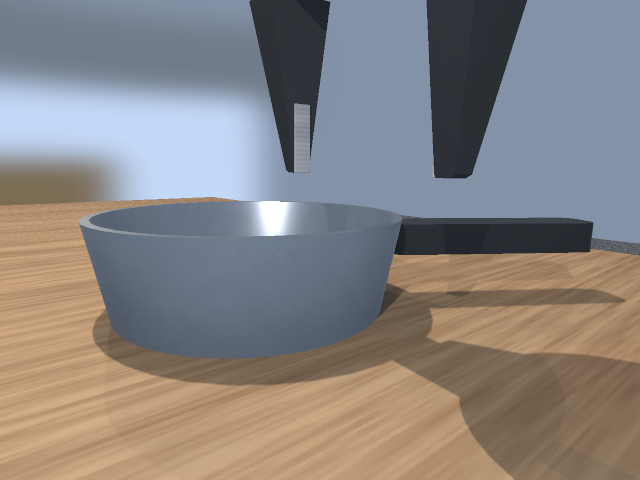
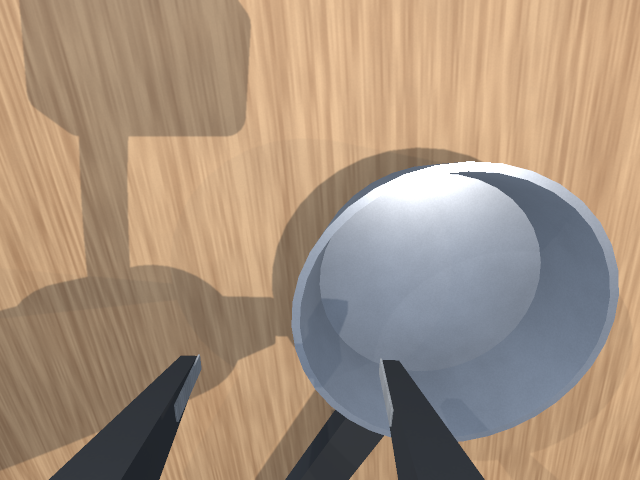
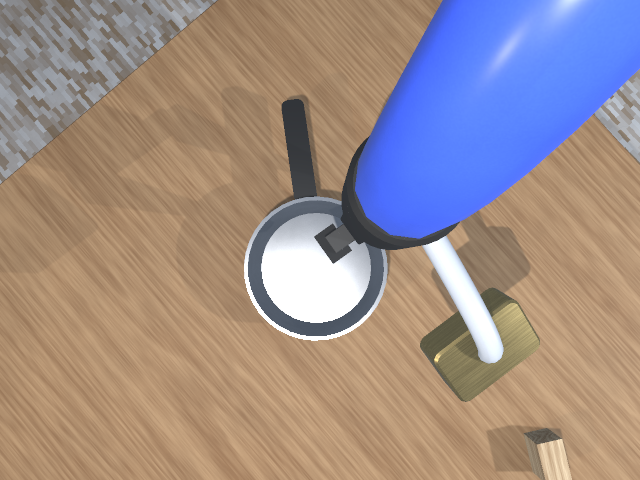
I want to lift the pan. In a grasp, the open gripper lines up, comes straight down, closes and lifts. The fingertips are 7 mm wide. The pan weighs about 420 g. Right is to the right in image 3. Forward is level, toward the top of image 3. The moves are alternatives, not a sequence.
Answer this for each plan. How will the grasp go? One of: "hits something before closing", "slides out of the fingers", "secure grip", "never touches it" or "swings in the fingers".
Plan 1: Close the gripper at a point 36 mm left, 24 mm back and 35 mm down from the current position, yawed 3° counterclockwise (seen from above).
hits something before closing
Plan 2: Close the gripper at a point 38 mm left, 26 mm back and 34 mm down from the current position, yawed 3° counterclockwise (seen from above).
hits something before closing
